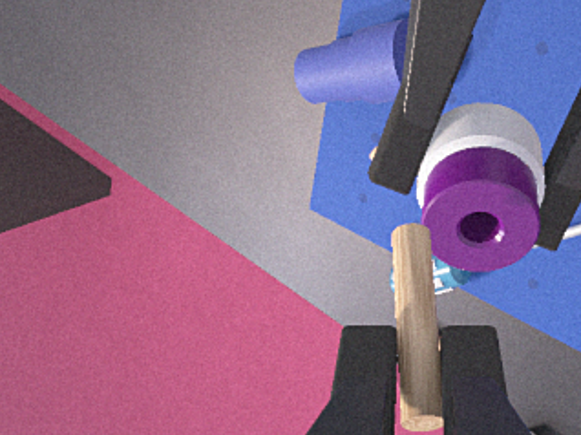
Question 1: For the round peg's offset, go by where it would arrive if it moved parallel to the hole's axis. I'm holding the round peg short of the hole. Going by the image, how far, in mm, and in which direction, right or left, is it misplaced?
12 mm, left
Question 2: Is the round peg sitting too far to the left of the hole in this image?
Yes
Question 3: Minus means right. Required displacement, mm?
-12 mm
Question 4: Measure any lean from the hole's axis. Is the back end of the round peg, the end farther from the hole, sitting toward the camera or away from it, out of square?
Away from it
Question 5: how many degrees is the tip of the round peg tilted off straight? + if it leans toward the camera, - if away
+14°
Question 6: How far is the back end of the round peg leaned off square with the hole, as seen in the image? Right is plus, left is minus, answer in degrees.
7°
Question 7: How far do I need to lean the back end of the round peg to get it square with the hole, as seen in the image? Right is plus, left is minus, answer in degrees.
-7°
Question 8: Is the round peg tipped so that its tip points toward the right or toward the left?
Its tip points toward the left.
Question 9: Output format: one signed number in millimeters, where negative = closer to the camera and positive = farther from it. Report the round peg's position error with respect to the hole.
-7
